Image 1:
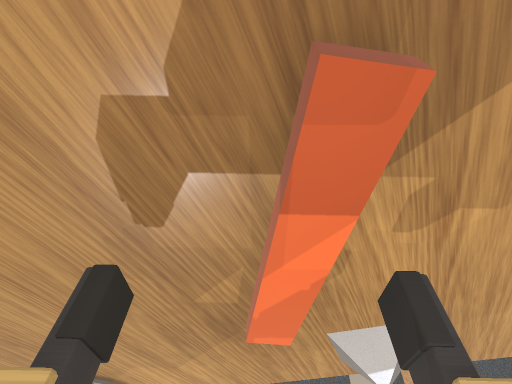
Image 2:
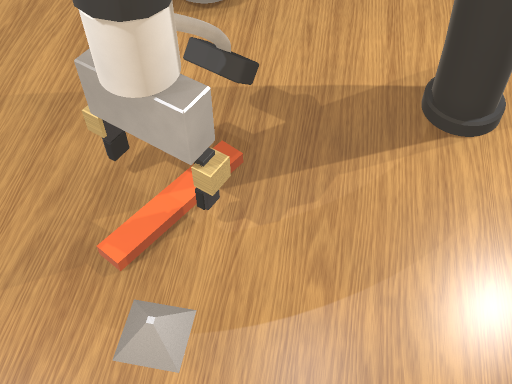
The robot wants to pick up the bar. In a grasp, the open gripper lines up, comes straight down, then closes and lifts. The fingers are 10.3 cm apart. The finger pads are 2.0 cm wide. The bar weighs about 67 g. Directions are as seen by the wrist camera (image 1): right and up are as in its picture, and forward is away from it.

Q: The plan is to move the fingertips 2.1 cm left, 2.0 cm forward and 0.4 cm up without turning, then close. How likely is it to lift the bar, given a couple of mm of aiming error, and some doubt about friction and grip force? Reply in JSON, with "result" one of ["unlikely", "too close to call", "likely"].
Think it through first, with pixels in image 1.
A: Open fingertips: (102, 258) and (319, 263)
Their height above the table: 0.9 cm
Way in: a finger hits the bar at (327, 257).
Answer: {"result": "unlikely"}
